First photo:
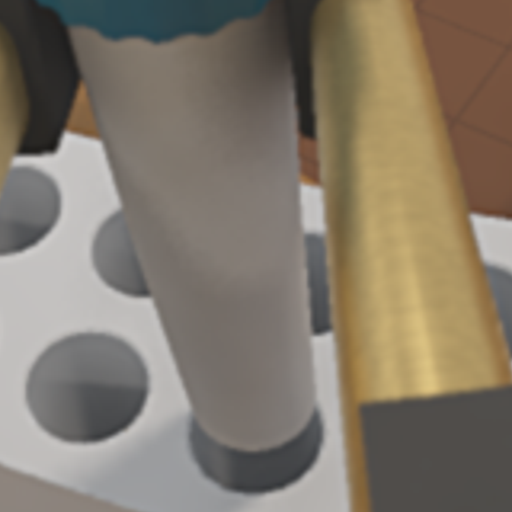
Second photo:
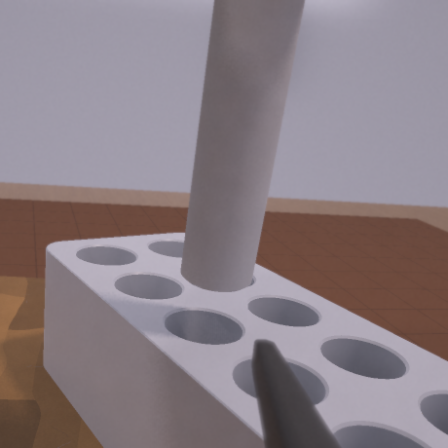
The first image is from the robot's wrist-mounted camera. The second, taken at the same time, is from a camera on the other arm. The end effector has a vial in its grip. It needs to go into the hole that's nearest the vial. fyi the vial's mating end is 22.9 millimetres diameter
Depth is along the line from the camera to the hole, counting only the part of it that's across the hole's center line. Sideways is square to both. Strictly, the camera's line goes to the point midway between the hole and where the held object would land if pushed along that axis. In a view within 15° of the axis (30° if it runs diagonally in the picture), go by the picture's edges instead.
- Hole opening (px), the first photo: [255, 432]
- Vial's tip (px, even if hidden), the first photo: [253, 394]
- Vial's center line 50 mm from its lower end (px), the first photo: [224, 263]
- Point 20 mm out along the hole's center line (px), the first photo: [241, 389]
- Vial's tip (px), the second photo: [215, 277]
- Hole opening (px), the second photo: [203, 324]
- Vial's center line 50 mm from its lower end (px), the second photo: [241, 115]
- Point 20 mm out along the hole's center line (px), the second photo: [212, 268]
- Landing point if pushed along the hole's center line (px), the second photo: [208, 326]
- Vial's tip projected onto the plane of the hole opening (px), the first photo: [264, 431]
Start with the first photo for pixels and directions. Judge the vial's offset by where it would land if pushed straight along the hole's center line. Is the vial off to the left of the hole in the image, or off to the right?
It's off to the right.
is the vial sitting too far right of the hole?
yes
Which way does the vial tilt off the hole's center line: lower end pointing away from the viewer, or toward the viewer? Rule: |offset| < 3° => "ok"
Away
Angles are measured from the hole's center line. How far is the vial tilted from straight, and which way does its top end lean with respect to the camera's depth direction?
4 degrees, top end toward the camera
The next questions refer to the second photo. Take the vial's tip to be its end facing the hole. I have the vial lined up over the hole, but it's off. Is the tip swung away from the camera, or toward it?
Away from the camera.
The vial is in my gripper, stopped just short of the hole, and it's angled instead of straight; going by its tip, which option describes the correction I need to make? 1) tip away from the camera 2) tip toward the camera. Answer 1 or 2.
2
